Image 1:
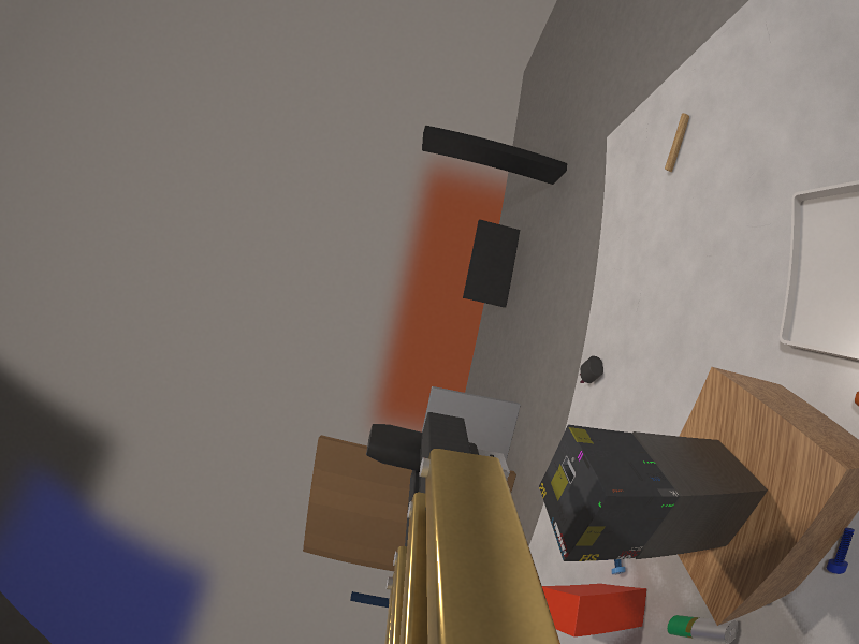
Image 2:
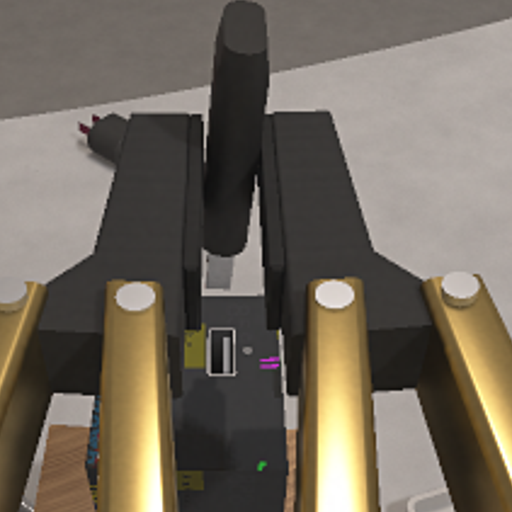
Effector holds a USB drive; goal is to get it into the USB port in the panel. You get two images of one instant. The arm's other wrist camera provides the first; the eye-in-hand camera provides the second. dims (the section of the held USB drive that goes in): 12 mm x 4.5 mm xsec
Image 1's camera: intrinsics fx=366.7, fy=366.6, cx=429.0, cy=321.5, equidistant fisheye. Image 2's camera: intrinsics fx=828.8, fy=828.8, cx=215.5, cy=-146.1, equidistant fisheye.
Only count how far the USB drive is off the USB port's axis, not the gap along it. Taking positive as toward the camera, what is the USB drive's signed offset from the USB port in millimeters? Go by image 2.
+2.5 mm
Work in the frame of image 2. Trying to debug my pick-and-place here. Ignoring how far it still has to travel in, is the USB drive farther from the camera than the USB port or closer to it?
Closer
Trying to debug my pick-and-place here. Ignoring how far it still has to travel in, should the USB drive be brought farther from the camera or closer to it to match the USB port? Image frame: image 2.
Farther
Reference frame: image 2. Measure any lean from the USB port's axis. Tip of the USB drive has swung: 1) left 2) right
1
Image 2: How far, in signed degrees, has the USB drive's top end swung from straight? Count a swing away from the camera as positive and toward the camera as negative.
-3.7°
